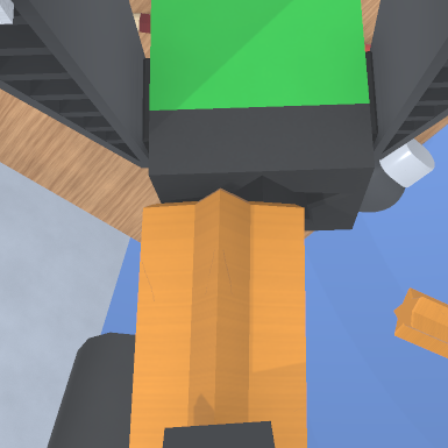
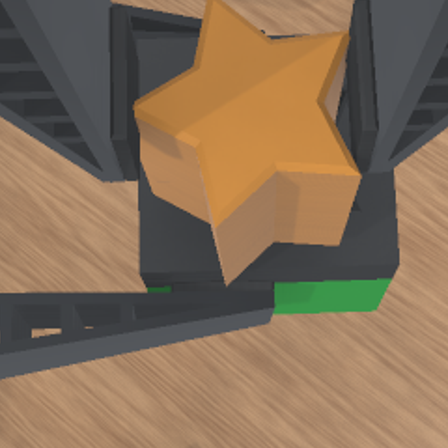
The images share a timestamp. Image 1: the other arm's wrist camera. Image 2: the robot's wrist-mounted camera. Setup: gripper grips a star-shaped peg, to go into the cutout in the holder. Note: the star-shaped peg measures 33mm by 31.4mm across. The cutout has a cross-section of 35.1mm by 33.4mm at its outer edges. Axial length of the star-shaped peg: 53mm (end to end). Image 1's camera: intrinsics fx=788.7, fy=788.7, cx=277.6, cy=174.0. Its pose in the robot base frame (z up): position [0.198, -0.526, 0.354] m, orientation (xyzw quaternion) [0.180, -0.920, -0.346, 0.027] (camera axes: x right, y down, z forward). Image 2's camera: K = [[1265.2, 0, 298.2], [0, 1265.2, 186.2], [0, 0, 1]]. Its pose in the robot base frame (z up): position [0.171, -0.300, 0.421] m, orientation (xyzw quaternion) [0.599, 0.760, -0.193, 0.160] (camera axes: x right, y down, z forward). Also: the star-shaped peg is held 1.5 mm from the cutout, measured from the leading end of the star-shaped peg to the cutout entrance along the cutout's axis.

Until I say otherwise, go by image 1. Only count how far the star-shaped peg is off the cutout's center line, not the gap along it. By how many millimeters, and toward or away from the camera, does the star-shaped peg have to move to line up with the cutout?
2 mm away from the camera.
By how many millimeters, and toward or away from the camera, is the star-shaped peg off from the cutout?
2 mm toward the camera.
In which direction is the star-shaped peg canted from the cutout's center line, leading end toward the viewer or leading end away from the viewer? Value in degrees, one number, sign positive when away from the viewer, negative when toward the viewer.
0.0
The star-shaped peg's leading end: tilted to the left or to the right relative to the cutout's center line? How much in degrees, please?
right, 2.2°
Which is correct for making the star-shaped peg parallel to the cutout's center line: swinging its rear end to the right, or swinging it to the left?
right
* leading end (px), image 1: (225, 210)
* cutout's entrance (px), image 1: (263, 205)
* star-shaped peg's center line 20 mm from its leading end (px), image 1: (223, 305)
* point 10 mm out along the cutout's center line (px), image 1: (264, 251)
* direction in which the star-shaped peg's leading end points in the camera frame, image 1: [0.00, -0.94, 0.33]
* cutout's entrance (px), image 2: (265, 149)
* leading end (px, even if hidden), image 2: (254, 191)
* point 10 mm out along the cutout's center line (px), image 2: (265, 131)
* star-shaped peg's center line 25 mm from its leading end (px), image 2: (253, 155)
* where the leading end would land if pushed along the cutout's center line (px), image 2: (254, 194)
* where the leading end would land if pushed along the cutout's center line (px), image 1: (225, 204)
